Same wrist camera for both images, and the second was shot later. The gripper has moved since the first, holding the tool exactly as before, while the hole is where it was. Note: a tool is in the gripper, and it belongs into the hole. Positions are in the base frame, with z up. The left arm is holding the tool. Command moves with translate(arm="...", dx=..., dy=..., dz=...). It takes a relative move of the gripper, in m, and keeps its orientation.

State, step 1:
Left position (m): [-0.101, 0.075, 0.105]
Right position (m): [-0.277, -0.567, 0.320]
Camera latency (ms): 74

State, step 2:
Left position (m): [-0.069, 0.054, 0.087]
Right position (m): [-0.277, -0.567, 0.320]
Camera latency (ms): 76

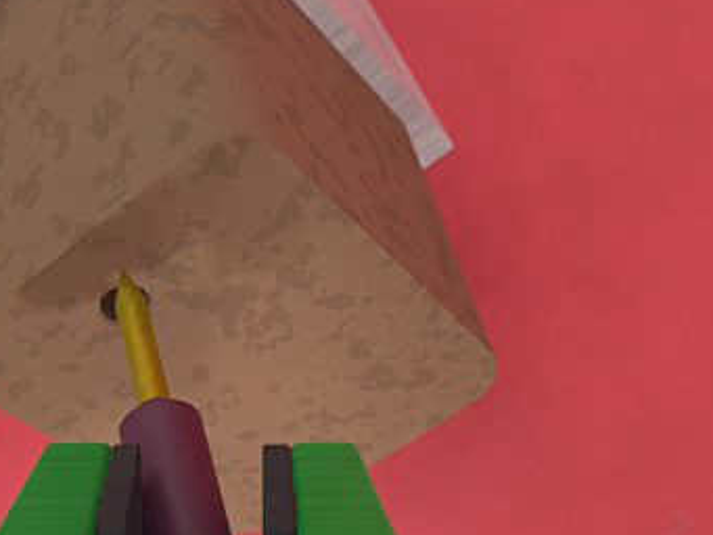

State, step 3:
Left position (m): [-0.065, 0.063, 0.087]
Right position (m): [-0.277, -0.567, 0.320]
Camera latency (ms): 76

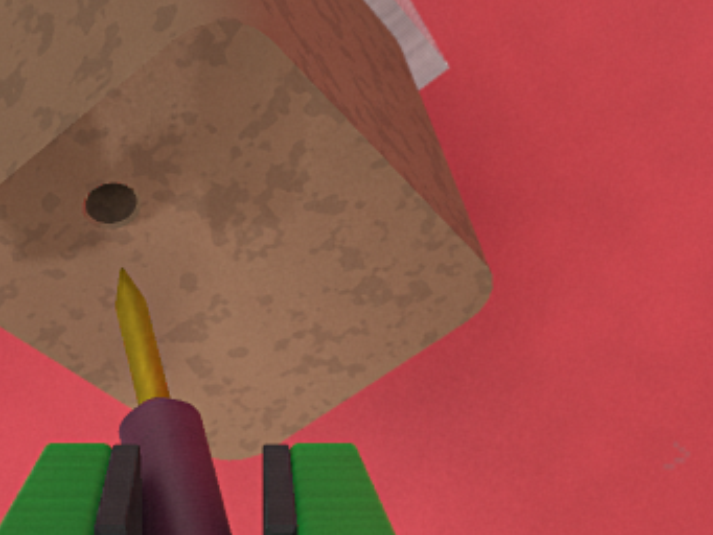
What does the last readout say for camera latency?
76 ms
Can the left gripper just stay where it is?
translate(arm="left", dx=0.000, dy=0.000, dz=0.000)
